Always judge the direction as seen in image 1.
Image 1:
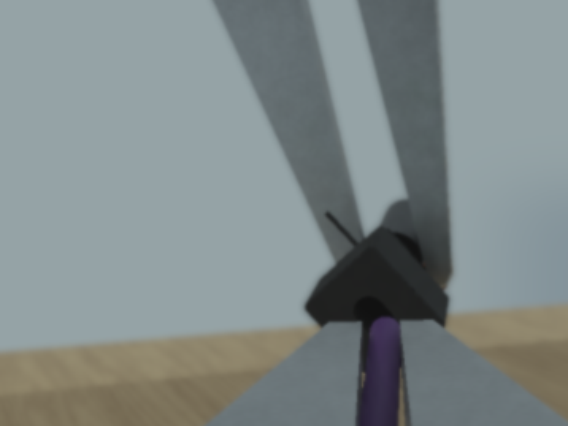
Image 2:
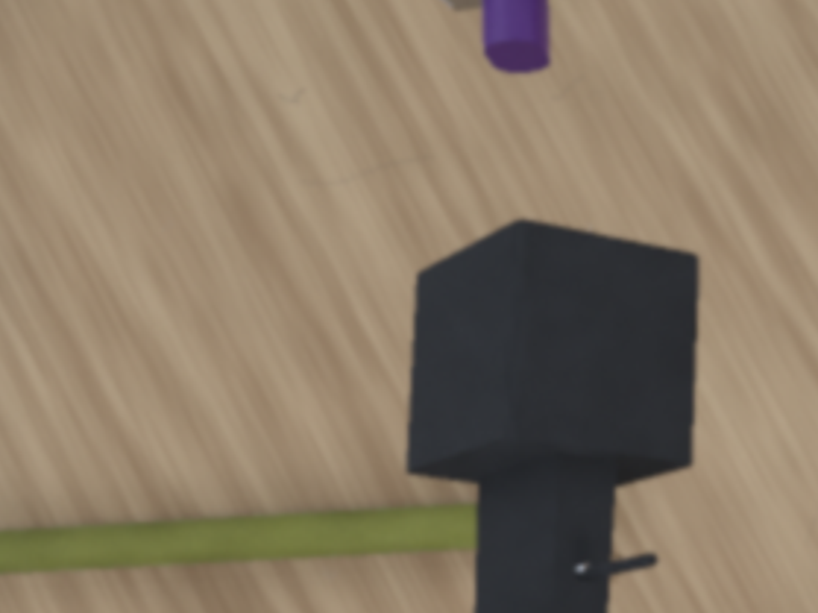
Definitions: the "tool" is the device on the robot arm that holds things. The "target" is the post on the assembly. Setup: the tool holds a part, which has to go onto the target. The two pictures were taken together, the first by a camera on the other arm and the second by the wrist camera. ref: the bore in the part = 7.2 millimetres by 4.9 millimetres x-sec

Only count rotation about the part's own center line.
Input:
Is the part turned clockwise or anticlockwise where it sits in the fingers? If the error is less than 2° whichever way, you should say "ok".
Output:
anticlockwise
